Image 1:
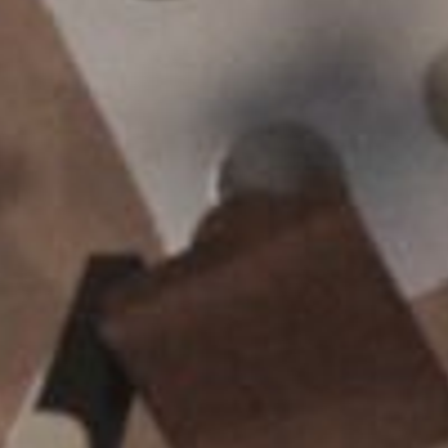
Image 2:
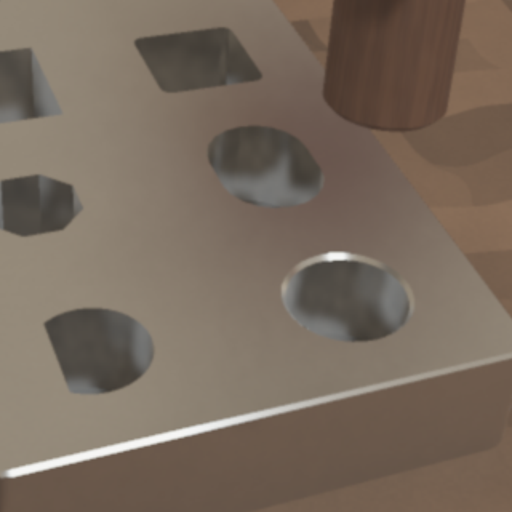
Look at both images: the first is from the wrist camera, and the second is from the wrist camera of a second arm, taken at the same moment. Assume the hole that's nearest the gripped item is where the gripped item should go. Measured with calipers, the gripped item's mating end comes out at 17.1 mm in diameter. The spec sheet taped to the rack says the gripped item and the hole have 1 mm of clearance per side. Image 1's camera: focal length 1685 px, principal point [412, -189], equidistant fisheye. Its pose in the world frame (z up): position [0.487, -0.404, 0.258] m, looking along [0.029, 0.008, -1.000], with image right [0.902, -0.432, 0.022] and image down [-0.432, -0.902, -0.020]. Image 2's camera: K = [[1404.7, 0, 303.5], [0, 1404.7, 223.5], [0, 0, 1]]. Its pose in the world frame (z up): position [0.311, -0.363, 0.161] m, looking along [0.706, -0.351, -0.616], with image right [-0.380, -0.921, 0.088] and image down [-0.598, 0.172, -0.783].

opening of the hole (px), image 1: [281, 188]
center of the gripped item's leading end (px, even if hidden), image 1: [257, 255]
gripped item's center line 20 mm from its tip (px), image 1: [268, 299]
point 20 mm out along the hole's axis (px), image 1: [273, 219]
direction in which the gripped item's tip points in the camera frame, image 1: [-0.15, 0.01, 0.99]
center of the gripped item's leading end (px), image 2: [383, 106]
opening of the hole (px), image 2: [348, 296]
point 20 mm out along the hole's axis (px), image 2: [363, 191]
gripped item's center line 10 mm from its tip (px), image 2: [393, 39]
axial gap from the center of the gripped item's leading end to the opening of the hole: 36 mm
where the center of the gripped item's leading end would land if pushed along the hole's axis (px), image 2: [355, 301]
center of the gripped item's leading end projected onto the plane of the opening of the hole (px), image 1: [274, 196]
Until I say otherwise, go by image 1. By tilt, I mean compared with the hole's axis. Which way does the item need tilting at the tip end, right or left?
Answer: Right
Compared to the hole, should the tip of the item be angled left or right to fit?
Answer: Right.
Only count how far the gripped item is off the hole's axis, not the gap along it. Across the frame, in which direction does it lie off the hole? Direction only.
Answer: left
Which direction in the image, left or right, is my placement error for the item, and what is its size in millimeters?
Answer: Left, 1 mm
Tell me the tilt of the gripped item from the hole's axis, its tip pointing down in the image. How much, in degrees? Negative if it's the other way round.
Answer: 0
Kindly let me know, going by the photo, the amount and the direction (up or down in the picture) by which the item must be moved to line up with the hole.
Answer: Up, 1 mm
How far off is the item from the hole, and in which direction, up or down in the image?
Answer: 1 mm down
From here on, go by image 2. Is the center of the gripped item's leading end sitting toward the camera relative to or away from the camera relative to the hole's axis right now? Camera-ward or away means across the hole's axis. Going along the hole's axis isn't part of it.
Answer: toward
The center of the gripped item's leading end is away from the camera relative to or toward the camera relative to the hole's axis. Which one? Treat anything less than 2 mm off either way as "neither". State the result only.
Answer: neither
